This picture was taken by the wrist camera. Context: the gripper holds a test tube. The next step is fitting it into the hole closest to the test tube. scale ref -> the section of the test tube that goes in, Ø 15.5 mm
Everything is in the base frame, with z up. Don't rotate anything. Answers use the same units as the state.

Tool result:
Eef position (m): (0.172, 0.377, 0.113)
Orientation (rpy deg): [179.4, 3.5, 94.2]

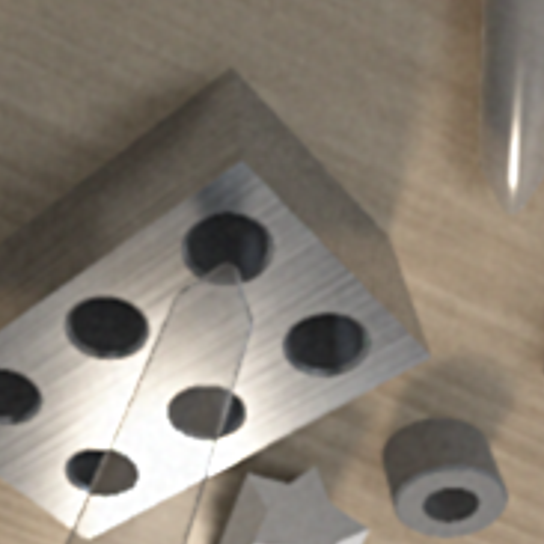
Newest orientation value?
[179.4, 3.5, 94.2]

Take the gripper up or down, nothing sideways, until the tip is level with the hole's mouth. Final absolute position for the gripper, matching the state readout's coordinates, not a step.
(0.172, 0.377, 0.110)

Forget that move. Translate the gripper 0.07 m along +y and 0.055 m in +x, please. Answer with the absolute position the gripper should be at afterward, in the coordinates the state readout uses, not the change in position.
(0.227, 0.447, 0.113)
